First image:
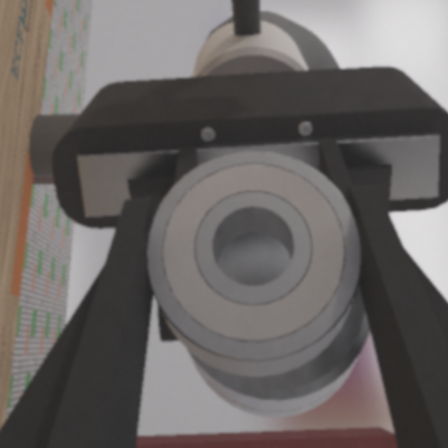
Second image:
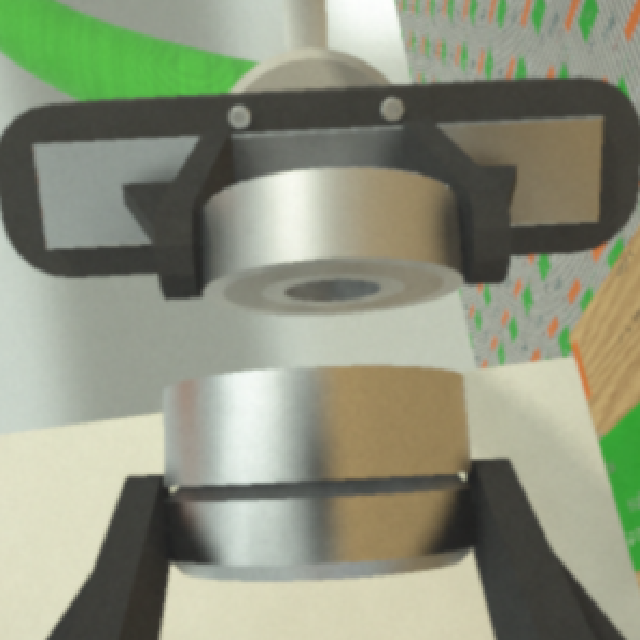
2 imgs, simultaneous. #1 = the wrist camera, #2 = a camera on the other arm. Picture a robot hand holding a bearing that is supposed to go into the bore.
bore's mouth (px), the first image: (272, 287)
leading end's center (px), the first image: (254, 268)
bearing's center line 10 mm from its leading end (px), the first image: (253, 248)
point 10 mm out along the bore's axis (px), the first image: (272, 271)
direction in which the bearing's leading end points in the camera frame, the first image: [0.05, 0.60, 0.80]
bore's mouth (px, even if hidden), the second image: (313, 386)
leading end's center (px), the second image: (332, 291)
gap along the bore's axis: 13.7 mm
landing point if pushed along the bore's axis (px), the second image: (337, 385)
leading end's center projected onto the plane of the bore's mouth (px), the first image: (256, 290)

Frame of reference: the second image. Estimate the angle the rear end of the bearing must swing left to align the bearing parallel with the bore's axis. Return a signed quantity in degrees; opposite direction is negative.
0

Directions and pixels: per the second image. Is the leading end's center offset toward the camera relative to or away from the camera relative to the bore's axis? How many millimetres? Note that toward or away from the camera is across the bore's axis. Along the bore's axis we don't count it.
away, 0.5 mm

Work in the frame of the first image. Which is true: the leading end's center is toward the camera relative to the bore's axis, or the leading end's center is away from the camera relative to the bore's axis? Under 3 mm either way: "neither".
neither
